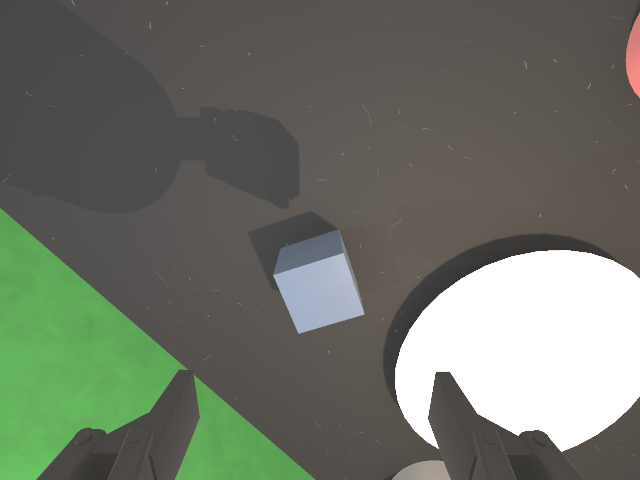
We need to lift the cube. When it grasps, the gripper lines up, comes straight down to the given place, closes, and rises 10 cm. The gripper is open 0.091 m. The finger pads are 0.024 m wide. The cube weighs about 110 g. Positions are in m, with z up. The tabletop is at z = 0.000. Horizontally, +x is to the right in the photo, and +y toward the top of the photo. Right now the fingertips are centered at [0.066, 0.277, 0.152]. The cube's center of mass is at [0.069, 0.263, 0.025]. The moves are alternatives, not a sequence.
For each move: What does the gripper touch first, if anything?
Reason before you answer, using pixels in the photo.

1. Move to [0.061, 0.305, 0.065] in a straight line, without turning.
Path of the gripper's tip: [314, 395] to [306, 246]
Height above the table: 0.152 m to 0.065 m
Nothing is in the way.
Answer: Nothing

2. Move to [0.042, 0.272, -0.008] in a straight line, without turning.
Path of the gripper's tip: [314, 395] to [287, 251]
Height above the table: 0.152 m to -0.008 m
After 0.106 m, a finger hits the cube at [358, 295].
Answer: The cube

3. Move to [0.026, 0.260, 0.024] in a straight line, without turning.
Path of the gripper's tip: [314, 395] to [263, 281]
Height above the table: 0.152 m to 0.024 m
After 0.108 m, a finger hits the cube at [335, 279].
Answer: The cube
